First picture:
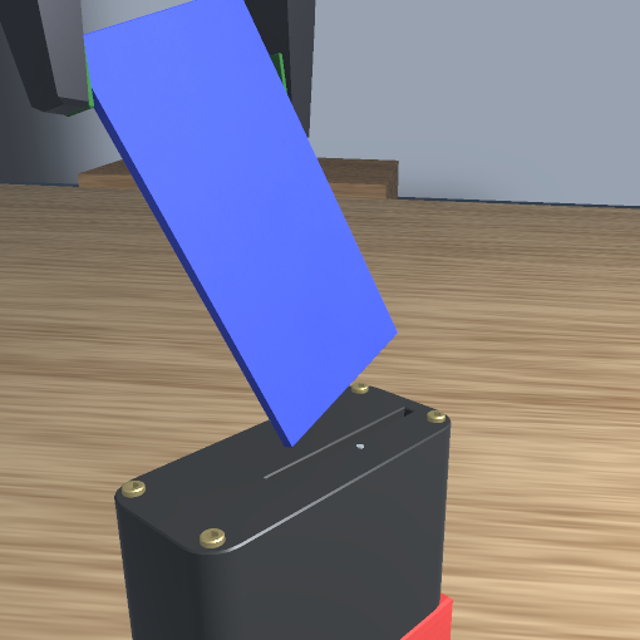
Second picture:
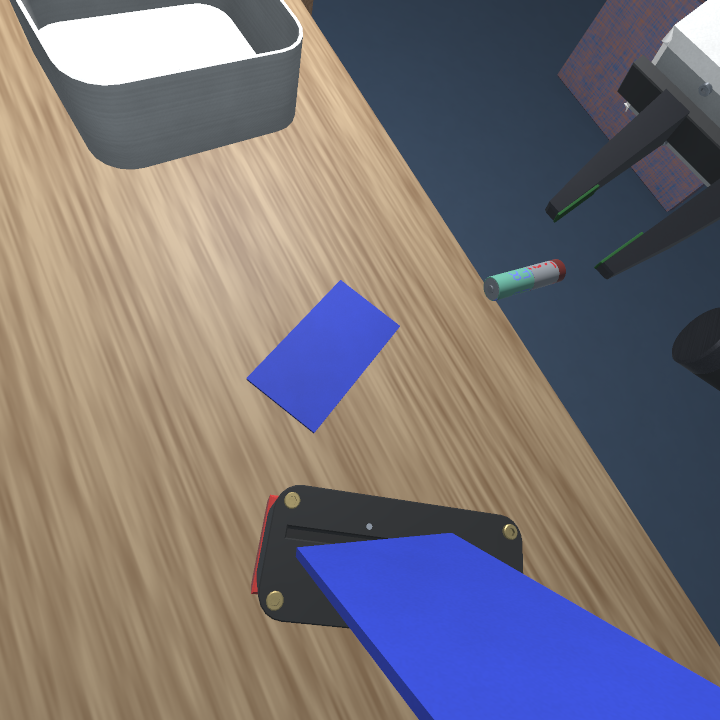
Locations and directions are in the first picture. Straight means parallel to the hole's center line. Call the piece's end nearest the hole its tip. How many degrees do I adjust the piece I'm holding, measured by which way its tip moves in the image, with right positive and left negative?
-25.0°

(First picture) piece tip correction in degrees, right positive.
-25.0

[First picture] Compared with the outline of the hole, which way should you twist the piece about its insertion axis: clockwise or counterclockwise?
Twist it clockwise.

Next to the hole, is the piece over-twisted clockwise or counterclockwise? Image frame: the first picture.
counterclockwise

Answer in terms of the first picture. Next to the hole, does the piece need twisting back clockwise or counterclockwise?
clockwise
